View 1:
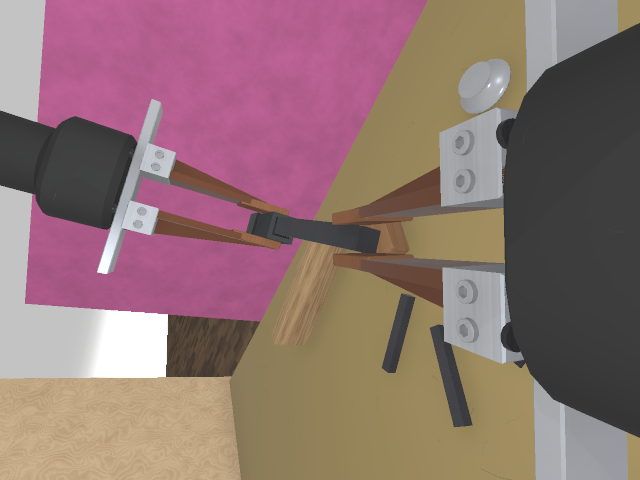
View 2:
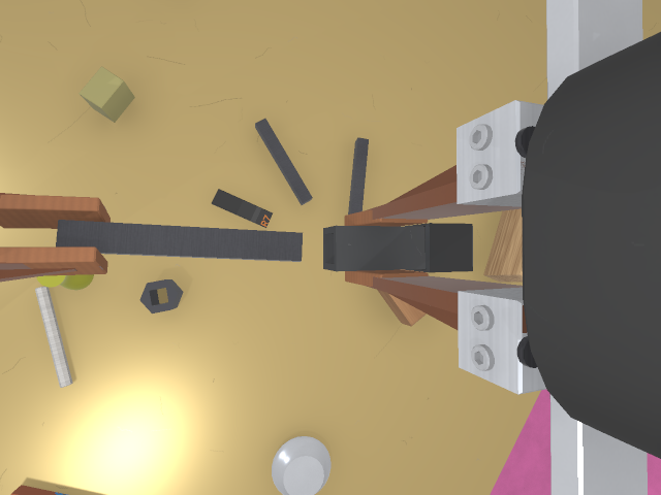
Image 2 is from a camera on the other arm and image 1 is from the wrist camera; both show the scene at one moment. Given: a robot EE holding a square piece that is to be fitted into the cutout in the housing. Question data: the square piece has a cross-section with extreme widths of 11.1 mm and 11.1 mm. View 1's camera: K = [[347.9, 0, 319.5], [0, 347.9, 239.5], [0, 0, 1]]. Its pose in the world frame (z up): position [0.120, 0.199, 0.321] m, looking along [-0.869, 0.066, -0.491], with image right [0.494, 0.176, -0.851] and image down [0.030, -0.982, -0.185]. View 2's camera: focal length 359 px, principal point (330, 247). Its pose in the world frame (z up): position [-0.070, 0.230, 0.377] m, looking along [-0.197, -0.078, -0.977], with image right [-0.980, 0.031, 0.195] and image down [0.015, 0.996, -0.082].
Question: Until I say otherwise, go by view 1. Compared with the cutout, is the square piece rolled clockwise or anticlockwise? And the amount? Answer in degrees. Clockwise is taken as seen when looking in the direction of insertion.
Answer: 4° anticlockwise

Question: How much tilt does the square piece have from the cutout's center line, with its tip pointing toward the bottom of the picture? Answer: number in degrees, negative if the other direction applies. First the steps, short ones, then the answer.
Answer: Tip at (283, 226)
50 mm back along its center line: (324, 233)
If it were straight, that would be at (314, 224)
The difference has a component of 9.6 px toward the bottom of the picture
At about 1.93 px/mm, that's 9.6 / 1.93 = 5.0 mm
Its rear end leans asin(5.0 / 50) = 6° that way, so its tip points toward the top of the picture
Answer: -6

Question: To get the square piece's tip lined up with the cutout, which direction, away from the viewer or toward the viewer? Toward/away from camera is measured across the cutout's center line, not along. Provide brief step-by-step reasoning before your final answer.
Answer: View 1: tip at (283, 226), cutout at (282, 228)
View 2: tip at (301, 247), cutout at (329, 248)
Let g be the gap along the axis, d the offset away from view 1's camera, and s the offset downward in view 1
s ≈ -0.8 mm
In view 1 it looks 0.8 mm out along the axis: 0.31 g + 0.95 d + 0.01 s = 0.8
In view 2 it looks 11.4 mm out along the axis: 0.96 g + 0.27 d + 0.1 s = 11.4
Solving: g = 12.9 mm, d = -3.4 mm
Answer: Away

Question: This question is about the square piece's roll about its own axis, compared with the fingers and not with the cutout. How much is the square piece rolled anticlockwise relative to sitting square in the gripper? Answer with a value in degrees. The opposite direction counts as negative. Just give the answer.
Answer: -12

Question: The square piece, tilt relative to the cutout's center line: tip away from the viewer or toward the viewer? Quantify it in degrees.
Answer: 7° toward
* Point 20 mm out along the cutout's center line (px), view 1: (292, 227)
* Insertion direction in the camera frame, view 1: [-0.41, -0.01, 0.91]
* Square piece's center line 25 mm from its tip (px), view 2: (237, 244)
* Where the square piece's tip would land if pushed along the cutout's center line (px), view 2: (331, 247)
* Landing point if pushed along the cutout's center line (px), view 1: (278, 227)

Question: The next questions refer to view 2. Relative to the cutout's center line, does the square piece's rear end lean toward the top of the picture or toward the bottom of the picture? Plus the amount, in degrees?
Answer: 3° up

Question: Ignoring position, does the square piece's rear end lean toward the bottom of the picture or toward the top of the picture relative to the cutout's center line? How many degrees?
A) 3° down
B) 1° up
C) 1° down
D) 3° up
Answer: D
